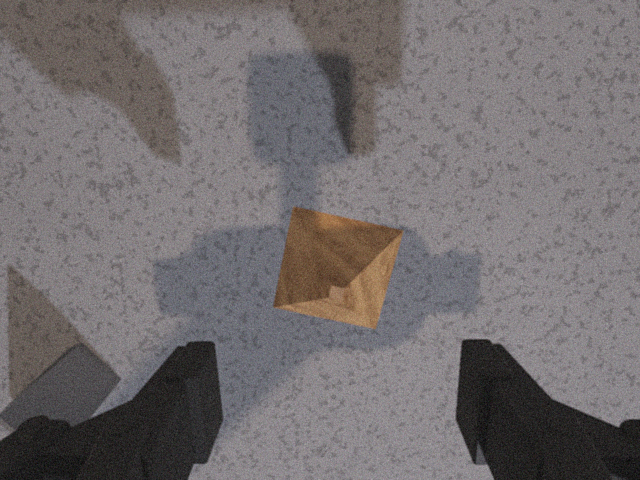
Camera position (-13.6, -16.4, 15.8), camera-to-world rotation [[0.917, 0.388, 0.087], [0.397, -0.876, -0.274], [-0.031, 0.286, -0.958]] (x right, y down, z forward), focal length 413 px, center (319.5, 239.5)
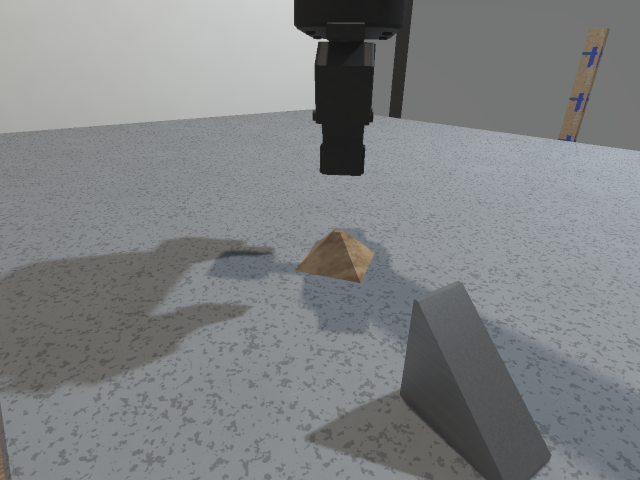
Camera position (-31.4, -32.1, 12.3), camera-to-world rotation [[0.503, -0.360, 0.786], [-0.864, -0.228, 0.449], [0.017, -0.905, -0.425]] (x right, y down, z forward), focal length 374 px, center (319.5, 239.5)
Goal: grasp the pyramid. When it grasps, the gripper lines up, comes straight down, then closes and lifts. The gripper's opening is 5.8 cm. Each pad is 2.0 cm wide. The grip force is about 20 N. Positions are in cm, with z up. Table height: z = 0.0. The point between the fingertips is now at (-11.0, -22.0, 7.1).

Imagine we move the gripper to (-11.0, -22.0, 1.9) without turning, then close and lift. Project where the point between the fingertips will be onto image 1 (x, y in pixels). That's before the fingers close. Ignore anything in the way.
(336, 293)

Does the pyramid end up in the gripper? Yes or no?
No

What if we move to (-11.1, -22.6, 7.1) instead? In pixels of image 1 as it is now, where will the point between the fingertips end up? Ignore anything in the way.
(323, 397)

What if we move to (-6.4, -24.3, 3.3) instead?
(429, 412)
